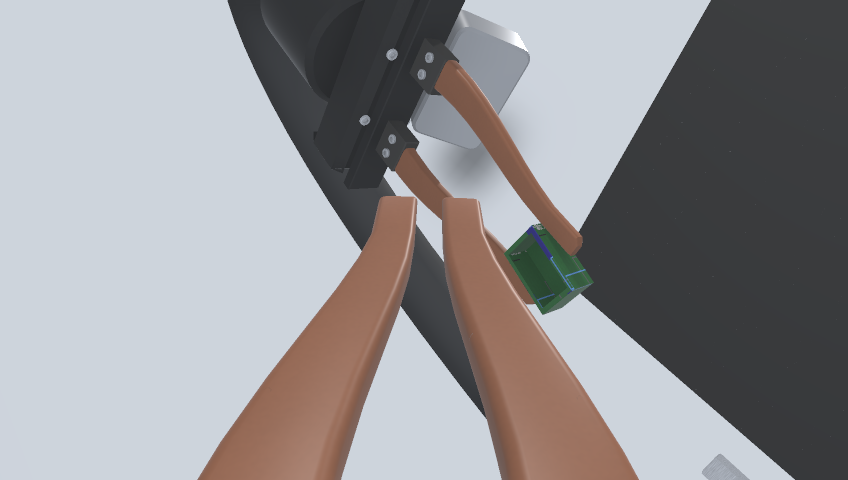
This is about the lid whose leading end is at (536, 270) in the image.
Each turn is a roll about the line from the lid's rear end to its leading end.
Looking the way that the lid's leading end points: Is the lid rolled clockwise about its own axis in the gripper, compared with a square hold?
No

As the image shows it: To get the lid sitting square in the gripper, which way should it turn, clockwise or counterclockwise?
Counterclockwise

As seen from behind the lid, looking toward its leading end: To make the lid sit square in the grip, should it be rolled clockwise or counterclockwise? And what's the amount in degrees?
Clockwise, 10°

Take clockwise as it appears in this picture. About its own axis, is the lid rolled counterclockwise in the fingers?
No
